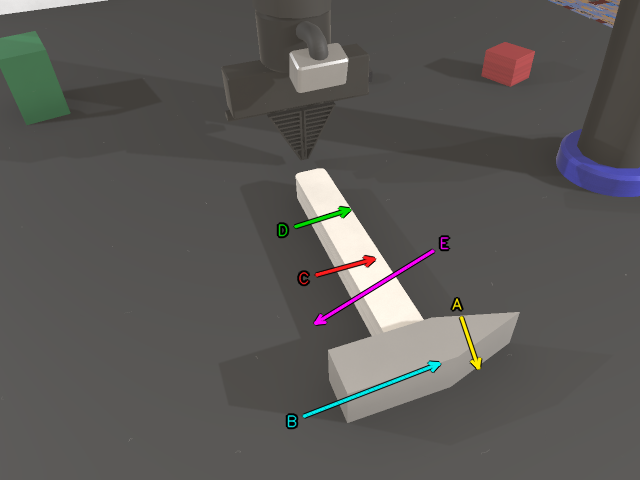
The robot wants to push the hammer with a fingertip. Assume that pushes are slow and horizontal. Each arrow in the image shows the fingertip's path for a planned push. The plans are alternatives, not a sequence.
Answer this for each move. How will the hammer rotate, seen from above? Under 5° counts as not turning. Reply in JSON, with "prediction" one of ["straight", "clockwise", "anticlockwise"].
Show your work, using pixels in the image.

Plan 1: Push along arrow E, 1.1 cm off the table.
Center of mass: (404, 348)
Path: (432, 251) to (316, 323)
Looking along the push, its line passes 5.3 cm right of the center of mass.
Pushing on the right turns it counterclockwise.
Answer: {"prediction": "anticlockwise"}

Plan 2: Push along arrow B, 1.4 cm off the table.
Center of mass: (404, 348)
Path: (304, 416) to (438, 363)
Looking along the push, its line passes 1.7 cm right of the center of mass.
Pushing on the right turns it counterclockwise.
Answer: {"prediction": "anticlockwise"}
